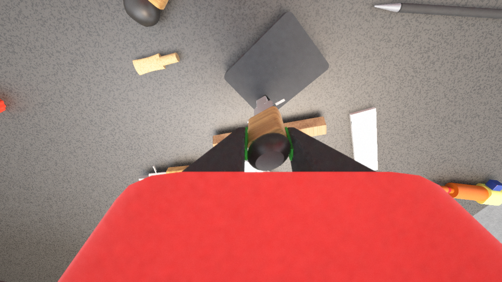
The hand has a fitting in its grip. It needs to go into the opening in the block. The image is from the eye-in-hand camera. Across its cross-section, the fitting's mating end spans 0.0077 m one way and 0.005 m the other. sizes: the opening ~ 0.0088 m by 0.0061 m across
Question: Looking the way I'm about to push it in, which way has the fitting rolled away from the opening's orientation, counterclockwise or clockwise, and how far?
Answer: Clockwise, 12°.
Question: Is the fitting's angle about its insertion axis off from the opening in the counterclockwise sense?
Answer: No.
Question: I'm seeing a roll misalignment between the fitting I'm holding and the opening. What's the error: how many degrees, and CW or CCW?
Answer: 12° CW
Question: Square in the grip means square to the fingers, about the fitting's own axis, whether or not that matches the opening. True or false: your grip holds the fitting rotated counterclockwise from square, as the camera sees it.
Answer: True
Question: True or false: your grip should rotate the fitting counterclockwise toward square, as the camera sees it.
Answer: False
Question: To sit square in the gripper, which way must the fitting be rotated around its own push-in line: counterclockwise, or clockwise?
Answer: It must be rotated clockwise, by 31 degrees.
